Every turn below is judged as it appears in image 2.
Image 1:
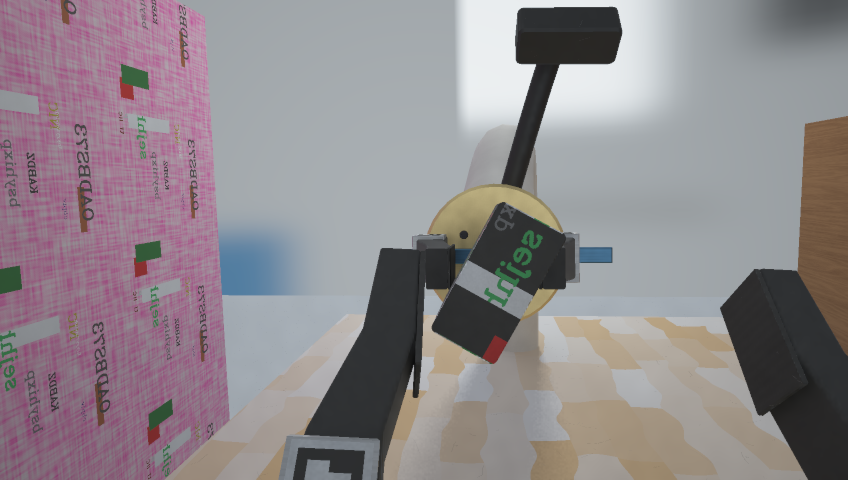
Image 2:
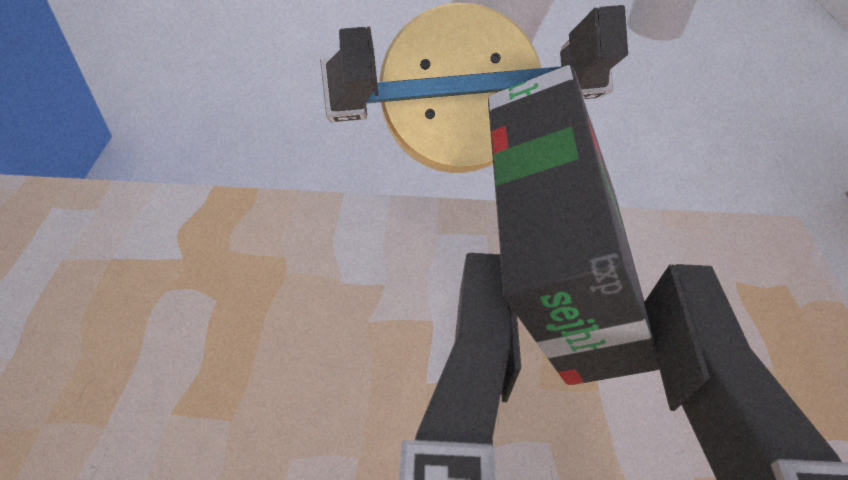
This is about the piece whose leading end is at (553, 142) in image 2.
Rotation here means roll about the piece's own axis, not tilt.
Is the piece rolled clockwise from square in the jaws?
No
